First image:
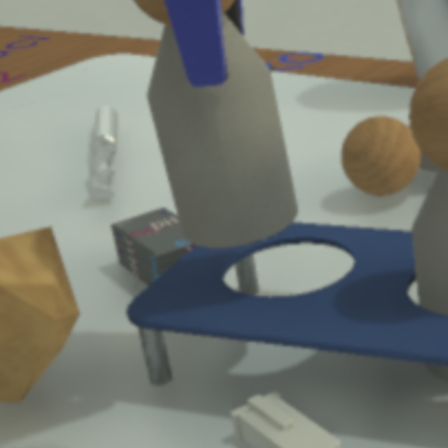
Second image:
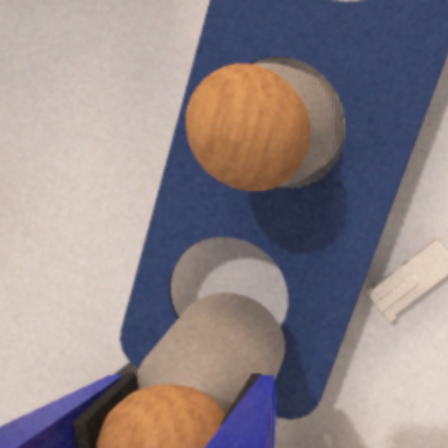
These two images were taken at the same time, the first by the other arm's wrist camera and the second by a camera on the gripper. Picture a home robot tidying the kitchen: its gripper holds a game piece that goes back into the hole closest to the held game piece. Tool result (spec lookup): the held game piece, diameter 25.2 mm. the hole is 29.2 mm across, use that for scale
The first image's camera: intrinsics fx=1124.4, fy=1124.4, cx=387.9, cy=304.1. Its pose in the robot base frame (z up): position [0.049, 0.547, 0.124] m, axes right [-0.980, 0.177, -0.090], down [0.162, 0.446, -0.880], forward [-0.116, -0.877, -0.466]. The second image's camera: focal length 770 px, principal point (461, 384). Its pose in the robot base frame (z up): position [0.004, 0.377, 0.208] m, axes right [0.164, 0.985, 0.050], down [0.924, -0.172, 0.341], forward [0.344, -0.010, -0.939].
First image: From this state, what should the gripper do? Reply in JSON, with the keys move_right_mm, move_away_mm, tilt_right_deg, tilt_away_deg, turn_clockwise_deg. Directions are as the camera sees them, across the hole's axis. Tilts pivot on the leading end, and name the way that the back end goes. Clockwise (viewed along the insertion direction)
{"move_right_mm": 8.8, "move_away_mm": 1.3, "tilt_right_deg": 3, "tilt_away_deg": 1, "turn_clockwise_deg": 0}
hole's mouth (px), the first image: (288, 265)
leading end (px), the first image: (240, 221)
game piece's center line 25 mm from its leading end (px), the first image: (215, 111)
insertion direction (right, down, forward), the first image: [0.09, 0.88, 0.47]
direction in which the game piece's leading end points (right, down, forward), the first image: [0.14, 0.86, 0.49]
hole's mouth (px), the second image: (228, 296)
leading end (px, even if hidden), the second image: (231, 343)
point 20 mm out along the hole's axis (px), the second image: (207, 316)
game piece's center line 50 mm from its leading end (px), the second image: (174, 438)
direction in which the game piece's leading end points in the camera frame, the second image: [-0.07, -0.39, 0.92]
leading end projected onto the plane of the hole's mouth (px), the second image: (242, 328)
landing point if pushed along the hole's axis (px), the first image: (249, 273)
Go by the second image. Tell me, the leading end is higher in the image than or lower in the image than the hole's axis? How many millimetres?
lower, 8.5 mm
